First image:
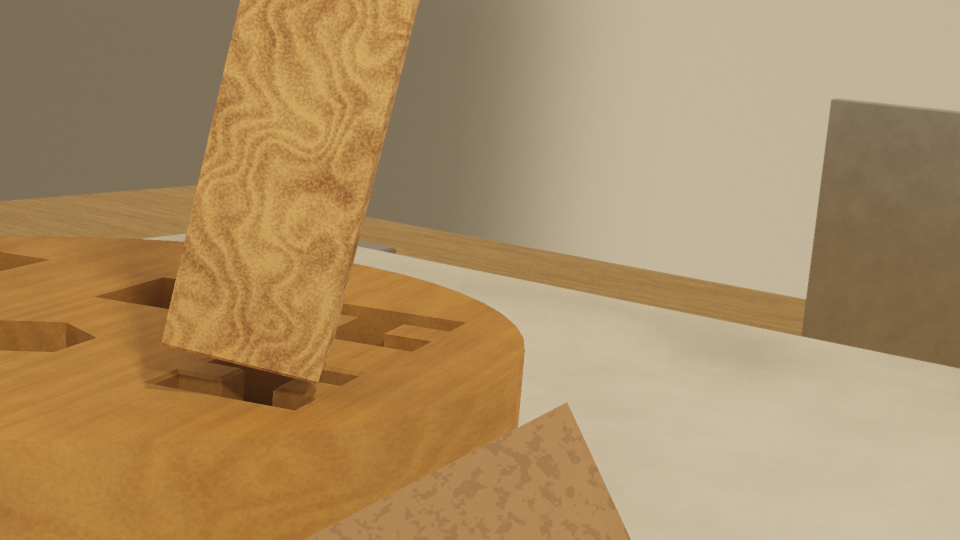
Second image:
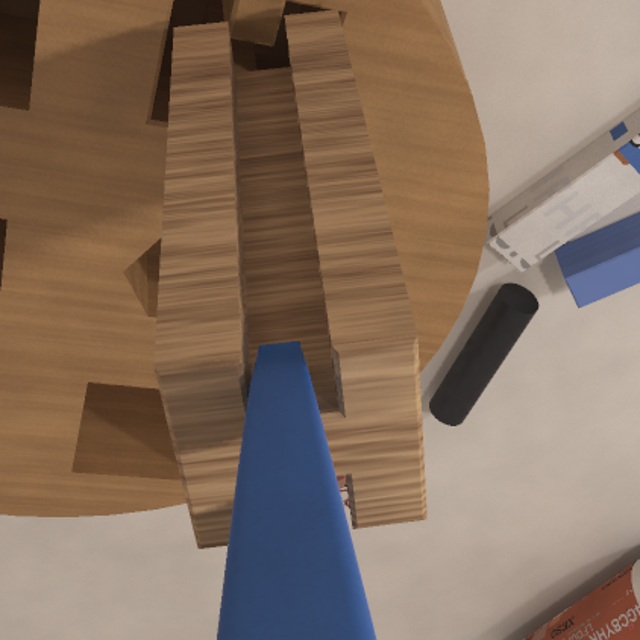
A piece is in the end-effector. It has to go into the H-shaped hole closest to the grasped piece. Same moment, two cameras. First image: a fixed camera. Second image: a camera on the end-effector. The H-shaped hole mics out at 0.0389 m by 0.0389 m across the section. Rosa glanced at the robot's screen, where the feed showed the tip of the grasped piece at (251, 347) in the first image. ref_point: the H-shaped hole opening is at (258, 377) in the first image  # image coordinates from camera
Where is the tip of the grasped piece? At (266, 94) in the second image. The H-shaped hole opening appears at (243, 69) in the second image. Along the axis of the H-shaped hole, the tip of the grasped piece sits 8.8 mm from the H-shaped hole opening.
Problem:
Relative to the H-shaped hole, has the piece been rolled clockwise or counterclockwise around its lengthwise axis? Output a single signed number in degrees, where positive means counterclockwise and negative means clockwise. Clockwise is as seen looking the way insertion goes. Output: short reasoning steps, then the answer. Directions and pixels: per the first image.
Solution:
Across its leading end, its midline runs from (179, 329) to (321, 365)
Matched to the H-shaped hole, that would run from (188, 325) to (315, 370)
So it's rolled about 20° counterclockwise
Answer: 20
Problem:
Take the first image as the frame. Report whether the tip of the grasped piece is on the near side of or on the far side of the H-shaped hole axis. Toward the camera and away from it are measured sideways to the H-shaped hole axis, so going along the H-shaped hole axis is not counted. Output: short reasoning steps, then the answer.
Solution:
The first image: leading end at (251, 347), H-shaped hole at (258, 377)
The second image: leading end at (266, 94), H-shaped hole at (243, 69)
Let g be the gap along the axis, d the offset away from the first image's camera, and s the offset to the right in the first image
s ≈ -2.3 mm
In the first image it looks 7.3 mm out along the axis: 0.96 g + 0.27 d = 7.3
In the second image it looks 4.7 mm across the axis (right is positive): -0.99 d - 0.16 s = 4.7
Solving: g = 8.8 mm, d = -4.4 mm
Answer: near side
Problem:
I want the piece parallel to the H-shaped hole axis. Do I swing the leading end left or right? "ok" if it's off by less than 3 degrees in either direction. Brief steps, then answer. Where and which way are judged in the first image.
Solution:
Leading end at (251, 347)
50 mm back along its center line: (298, 152)
If it were straight, that would be at (261, 146)
The difference has a component of 37.2 px right
At about 4.19 px/mm, that's 37.2 / 4.19 = 8.9 mm
Its rear end leans asin(8.9 / 50) = 10° that way, so its leading end points left
Answer: right
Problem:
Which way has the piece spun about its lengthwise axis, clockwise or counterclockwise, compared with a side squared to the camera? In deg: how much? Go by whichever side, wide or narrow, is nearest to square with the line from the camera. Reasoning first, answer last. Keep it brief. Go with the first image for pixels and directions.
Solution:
Across its leading end, its midline runs from (179, 329) to (321, 365)
Square to the camera, that would run from (178, 331) to (322, 363)
So it's rolled about 5° clockwise
Answer: clockwise, 5 degrees
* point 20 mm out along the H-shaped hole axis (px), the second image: (249, 118)
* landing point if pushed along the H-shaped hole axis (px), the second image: (263, 73)
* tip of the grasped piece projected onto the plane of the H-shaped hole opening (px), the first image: (249, 381)
